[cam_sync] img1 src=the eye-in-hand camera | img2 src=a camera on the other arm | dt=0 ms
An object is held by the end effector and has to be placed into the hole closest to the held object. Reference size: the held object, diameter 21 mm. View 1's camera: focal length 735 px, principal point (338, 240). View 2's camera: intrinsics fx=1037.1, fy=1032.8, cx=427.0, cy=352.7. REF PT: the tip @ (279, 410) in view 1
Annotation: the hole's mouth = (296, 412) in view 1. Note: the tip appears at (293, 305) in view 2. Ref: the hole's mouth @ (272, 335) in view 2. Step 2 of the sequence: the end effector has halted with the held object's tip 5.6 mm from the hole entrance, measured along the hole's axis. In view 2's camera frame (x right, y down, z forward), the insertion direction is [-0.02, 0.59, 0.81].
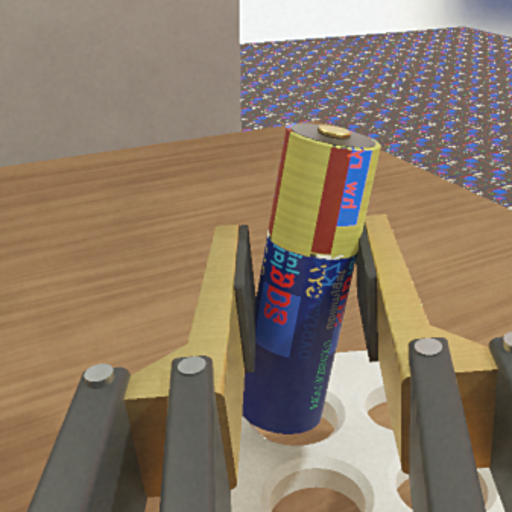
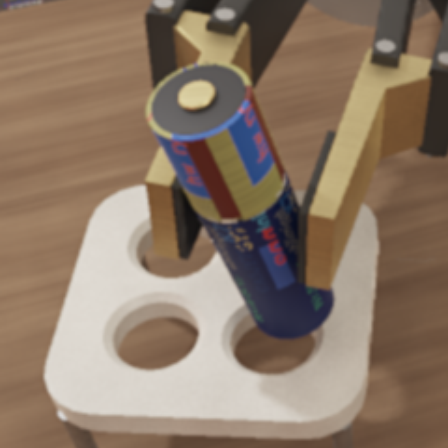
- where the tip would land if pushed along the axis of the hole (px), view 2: (295, 318)
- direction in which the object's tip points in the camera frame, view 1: [-0.19, 0.93, 0.32]
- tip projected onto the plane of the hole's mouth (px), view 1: (279, 428)
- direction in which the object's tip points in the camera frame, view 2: [0.15, 0.53, 0.83]

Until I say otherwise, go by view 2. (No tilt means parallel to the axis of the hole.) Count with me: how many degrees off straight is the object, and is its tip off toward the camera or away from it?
2 degrees, away from the camera.

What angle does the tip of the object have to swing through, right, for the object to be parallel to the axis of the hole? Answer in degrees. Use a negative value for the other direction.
-10

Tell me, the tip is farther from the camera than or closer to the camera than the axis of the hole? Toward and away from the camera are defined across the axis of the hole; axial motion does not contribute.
farther
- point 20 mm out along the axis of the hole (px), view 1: (298, 347)
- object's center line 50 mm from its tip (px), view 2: (230, 169)
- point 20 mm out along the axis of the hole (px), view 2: (263, 283)

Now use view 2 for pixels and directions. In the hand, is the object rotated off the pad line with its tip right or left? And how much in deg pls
right, 14 degrees
